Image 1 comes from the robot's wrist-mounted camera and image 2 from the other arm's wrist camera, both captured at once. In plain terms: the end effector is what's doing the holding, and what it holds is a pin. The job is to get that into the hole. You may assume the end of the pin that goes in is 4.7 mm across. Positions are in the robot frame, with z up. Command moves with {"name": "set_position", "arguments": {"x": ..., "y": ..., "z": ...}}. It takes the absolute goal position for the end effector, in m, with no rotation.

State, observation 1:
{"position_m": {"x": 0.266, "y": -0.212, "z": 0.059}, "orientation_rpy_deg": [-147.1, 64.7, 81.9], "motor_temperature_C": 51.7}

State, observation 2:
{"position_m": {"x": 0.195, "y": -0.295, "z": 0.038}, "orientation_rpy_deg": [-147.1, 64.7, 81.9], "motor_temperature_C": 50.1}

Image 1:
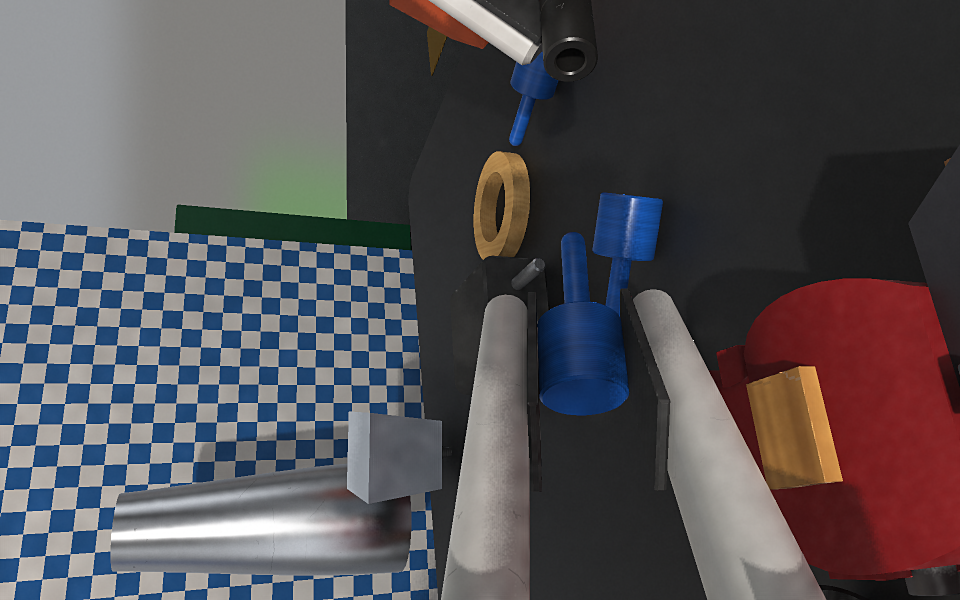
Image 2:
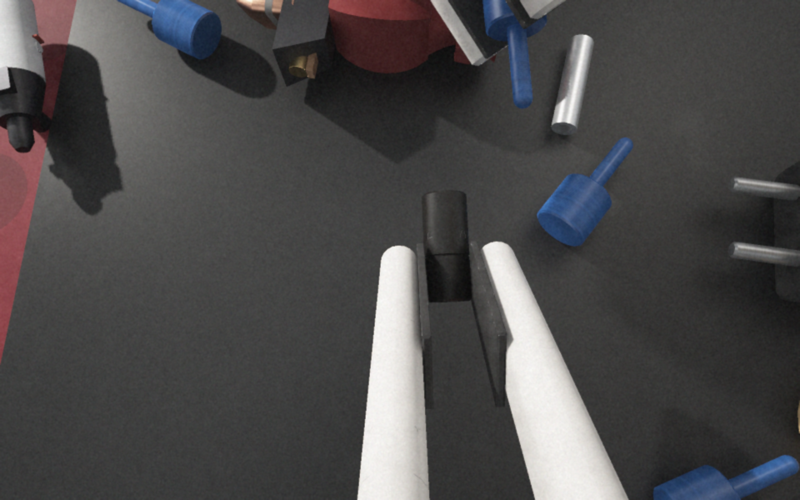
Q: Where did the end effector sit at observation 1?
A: {"x": 0.266, "y": -0.212, "z": 0.059}

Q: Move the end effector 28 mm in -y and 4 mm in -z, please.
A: {"name": "set_position", "arguments": {"x": 0.195, "y": -0.323, "z": 0.034}}
